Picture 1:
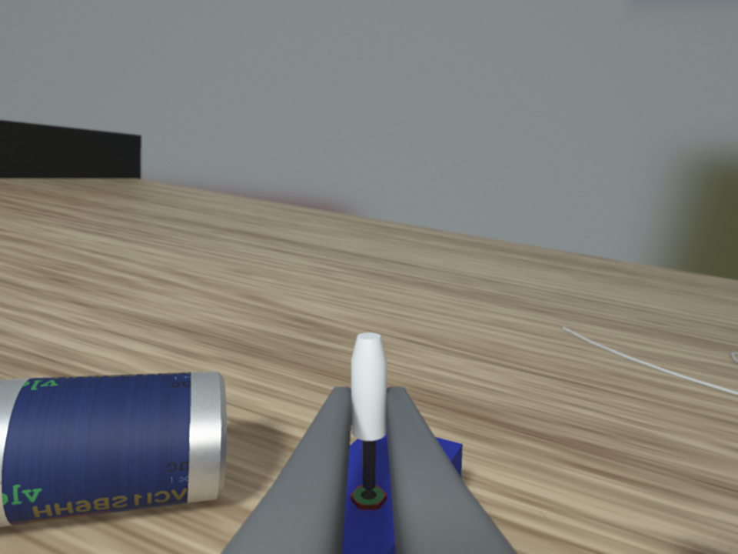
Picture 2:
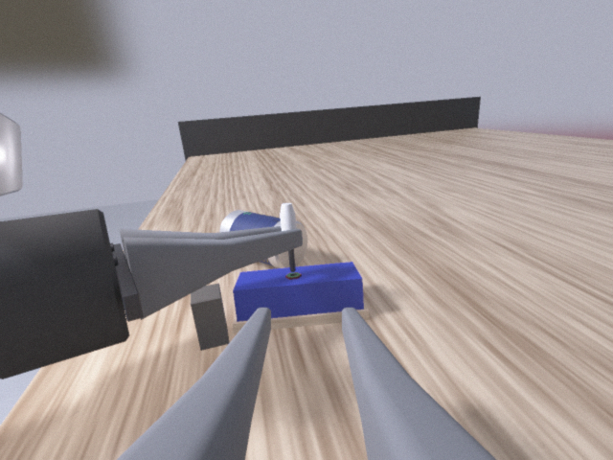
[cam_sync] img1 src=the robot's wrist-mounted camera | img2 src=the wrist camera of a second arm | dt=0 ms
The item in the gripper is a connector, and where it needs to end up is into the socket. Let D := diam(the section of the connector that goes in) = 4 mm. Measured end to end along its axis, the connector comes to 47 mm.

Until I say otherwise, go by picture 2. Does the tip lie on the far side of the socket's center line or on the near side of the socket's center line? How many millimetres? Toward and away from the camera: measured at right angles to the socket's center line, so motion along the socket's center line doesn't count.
0 mm

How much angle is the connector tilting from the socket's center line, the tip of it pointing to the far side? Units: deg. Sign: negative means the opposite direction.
0
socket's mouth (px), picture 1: (368, 494)
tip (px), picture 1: (369, 487)
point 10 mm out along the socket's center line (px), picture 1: (368, 464)
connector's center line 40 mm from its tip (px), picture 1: (369, 360)
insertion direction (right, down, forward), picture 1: [0.00, 0.98, 0.18]
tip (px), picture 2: (293, 271)
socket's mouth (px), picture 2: (293, 274)
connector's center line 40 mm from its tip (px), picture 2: (287, 214)
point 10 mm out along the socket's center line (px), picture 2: (292, 261)
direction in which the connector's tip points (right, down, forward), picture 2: [0.08, 0.97, 0.22]
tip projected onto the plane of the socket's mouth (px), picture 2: (293, 274)
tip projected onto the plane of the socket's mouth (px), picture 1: (369, 495)
